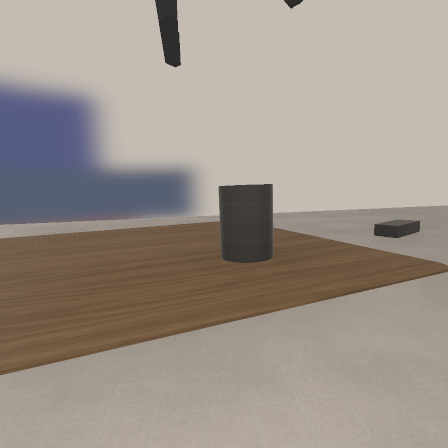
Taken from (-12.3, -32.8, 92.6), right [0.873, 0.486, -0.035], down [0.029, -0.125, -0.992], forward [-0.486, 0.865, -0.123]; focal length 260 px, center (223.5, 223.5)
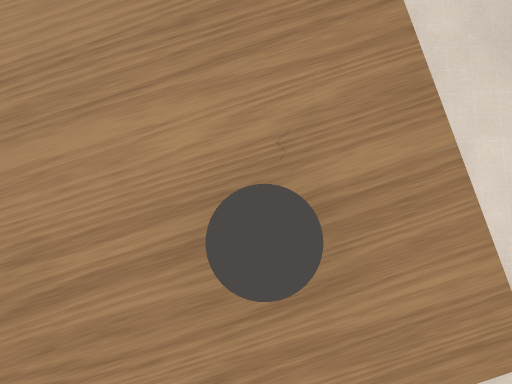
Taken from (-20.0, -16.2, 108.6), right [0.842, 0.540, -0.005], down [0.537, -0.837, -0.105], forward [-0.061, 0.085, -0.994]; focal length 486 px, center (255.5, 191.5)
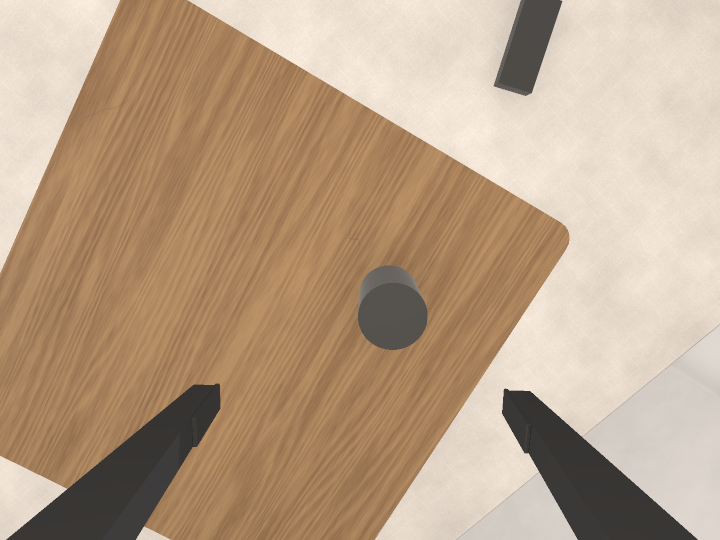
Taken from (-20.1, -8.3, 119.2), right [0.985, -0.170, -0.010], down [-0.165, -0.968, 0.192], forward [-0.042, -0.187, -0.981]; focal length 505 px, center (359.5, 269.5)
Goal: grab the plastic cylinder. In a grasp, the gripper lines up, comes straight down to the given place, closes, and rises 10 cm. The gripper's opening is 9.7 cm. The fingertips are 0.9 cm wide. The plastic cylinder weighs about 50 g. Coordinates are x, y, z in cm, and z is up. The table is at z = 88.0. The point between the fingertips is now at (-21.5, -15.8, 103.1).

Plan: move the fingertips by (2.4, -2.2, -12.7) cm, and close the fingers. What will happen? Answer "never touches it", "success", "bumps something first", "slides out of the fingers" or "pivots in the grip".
slides out of the fingers
